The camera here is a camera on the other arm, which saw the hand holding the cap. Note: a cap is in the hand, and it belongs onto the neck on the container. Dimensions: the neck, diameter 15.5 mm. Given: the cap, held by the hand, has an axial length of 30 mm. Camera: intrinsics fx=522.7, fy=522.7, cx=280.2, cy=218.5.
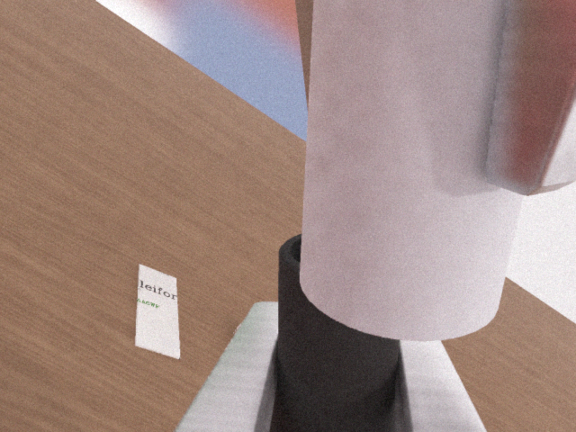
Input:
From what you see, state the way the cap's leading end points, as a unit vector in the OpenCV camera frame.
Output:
[-0.03, 0.92, 0.39]
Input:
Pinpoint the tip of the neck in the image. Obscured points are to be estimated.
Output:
(342, 251)
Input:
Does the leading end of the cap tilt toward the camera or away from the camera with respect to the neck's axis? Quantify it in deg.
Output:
3° away
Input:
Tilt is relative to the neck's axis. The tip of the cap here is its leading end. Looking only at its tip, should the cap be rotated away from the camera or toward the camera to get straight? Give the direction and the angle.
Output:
Toward the camera, 3°
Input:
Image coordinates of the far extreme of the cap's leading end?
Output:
(394, 244)
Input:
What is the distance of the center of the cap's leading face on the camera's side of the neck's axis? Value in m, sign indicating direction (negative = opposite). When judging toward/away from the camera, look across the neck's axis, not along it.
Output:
0.009
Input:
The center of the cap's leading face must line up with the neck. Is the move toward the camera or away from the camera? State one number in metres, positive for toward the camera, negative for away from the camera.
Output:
-0.009
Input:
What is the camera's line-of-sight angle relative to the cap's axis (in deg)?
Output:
61
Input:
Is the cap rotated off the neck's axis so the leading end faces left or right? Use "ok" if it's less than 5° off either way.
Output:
ok
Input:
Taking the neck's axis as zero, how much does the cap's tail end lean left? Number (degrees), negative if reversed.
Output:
-2
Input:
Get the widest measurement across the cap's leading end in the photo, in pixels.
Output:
199
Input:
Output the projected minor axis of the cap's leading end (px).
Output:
96
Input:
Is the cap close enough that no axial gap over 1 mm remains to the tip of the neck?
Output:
yes
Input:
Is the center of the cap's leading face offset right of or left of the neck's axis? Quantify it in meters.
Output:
0.006 m right
